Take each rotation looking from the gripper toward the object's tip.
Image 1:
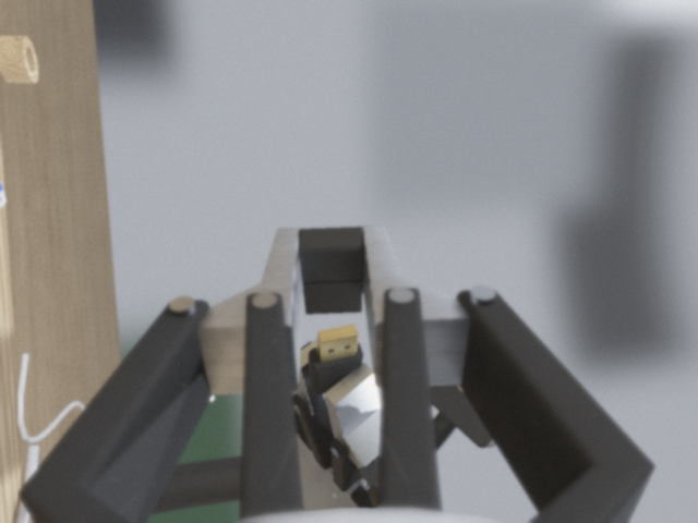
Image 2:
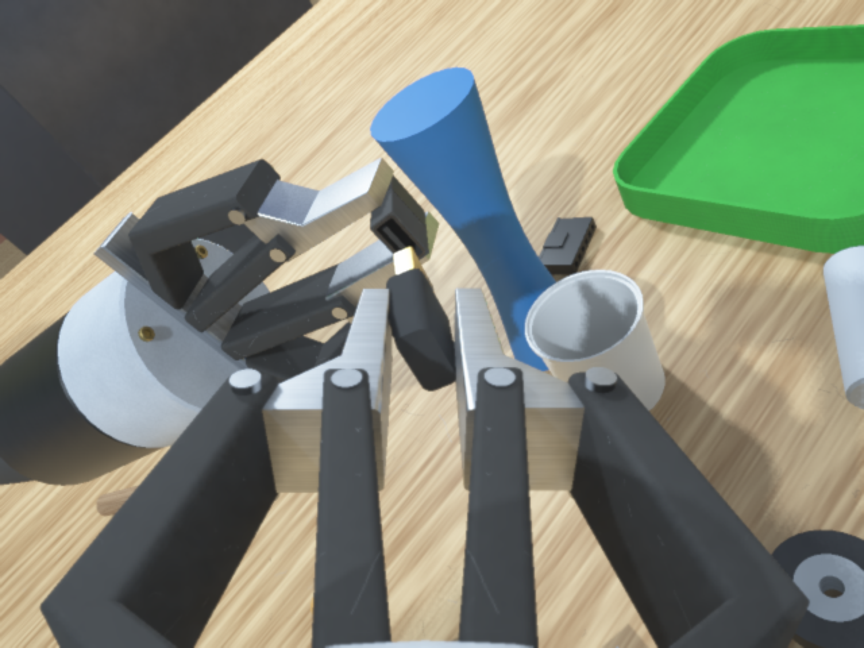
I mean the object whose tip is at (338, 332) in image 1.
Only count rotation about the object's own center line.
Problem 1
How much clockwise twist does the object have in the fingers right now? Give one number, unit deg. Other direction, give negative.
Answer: -24

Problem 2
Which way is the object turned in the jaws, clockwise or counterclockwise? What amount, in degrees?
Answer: Counterclockwise, 24 degrees
